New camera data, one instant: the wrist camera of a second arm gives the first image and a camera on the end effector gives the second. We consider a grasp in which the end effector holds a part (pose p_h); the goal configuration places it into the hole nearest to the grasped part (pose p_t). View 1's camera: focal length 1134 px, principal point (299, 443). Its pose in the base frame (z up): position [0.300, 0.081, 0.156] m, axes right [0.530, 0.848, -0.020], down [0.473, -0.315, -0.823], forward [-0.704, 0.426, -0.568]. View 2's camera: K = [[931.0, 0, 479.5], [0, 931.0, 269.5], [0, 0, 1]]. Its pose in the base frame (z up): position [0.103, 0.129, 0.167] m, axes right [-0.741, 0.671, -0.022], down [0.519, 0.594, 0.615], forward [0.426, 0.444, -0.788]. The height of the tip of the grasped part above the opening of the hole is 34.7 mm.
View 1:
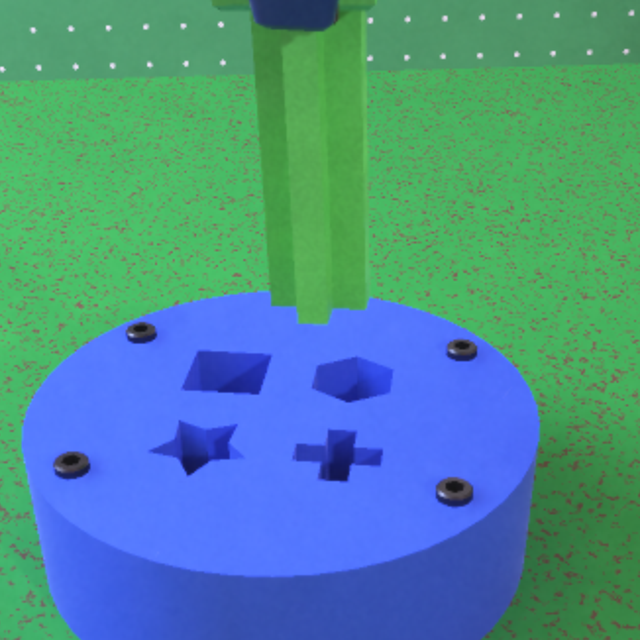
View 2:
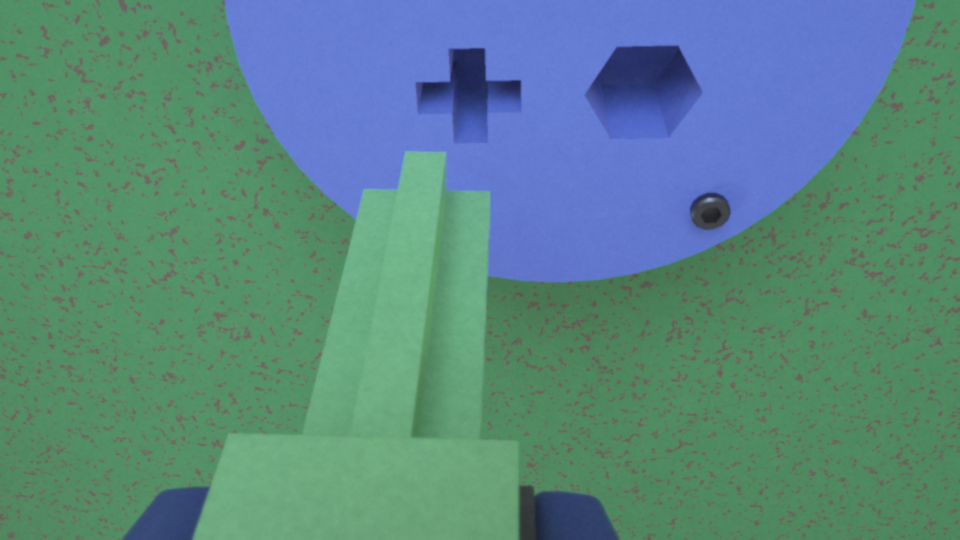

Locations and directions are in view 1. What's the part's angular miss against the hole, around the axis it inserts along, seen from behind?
2 degrees clockwise
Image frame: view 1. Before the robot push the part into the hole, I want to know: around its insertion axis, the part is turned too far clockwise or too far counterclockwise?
Too far clockwise
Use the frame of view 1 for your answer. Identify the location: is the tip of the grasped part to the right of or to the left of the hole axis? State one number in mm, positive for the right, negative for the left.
-2.9
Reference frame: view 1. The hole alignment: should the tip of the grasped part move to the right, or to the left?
Right
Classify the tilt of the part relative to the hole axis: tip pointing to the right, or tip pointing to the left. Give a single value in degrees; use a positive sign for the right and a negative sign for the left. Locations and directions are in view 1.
2
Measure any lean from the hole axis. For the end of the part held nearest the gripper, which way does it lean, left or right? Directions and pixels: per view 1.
left
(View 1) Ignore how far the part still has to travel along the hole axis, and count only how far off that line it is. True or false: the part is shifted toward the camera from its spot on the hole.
True
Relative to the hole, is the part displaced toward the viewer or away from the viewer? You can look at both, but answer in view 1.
Toward the viewer
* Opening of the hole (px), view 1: (337, 454)
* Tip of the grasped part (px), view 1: (320, 301)
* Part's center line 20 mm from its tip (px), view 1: (315, 189)
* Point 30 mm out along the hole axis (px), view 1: (337, 314)
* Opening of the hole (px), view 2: (468, 97)
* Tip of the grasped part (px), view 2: (427, 206)
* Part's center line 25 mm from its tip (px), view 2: (409, 331)
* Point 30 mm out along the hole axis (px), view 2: (461, 201)
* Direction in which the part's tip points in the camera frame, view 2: [0.03, -0.59, 0.81]
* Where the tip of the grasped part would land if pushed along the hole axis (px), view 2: (442, 84)
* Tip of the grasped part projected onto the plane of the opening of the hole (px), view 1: (322, 466)
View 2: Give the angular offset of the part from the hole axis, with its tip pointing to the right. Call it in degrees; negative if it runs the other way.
1
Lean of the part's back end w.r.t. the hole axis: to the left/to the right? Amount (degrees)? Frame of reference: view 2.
1° left
